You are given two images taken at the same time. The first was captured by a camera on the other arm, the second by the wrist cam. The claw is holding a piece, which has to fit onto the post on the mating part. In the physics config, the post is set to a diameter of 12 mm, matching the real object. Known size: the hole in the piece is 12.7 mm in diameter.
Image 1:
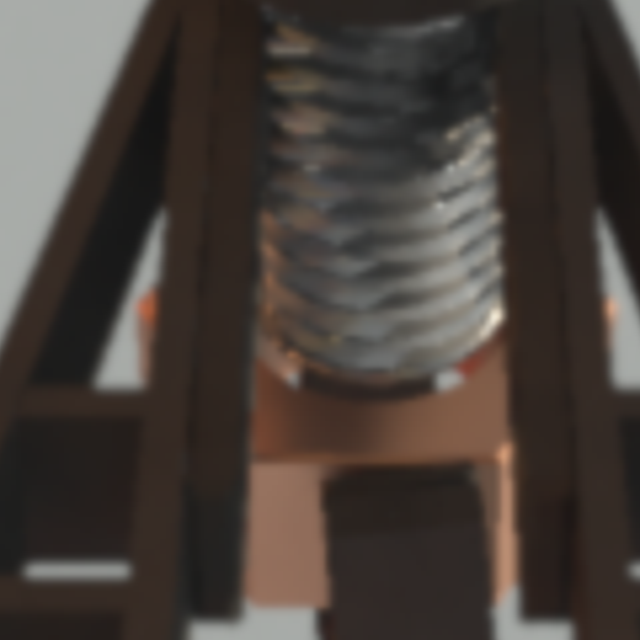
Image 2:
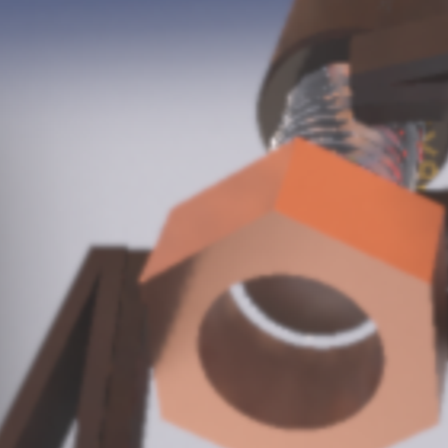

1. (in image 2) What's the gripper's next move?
It's lined up and straight, so push it straight on.
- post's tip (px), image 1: [377, 297]
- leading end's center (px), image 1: [375, 300]
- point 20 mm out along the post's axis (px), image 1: [378, 576]
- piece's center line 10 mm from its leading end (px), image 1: [375, 445]
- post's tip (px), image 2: [313, 273]
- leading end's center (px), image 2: [313, 273]
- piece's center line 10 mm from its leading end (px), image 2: [290, 352]
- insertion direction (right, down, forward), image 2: [0.16, -0.53, 0.84]
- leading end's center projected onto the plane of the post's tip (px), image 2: [313, 271]
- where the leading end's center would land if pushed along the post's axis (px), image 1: [375, 297]
